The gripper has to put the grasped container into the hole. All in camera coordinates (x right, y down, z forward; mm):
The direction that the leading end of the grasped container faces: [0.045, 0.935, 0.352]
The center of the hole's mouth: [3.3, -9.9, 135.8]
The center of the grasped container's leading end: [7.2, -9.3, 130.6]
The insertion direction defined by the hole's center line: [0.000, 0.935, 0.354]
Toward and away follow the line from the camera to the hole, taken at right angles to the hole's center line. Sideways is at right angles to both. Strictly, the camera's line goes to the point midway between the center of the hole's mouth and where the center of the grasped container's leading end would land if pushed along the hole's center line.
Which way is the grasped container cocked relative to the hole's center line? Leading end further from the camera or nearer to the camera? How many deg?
0 deg
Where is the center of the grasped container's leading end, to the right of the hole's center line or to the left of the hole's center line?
right
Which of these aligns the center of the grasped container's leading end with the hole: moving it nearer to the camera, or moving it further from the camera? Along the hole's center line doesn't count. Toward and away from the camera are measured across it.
further
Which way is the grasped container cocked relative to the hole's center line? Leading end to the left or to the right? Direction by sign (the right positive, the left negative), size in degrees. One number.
3
